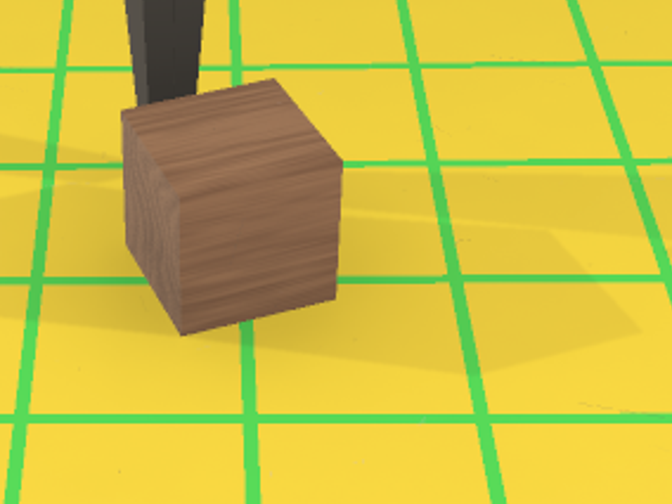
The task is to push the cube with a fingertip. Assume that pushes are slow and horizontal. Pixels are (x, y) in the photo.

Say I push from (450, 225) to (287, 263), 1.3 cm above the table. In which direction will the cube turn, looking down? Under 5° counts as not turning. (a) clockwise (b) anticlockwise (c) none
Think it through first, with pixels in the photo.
In the photo, it goes mostly left.
The center of mass is at (228, 204). Projected to the push's height, it's at (228, 232).
The push's line passes below the center of mass.
Pushing left, below the center of mass, turns it clockwise.
Answer: a
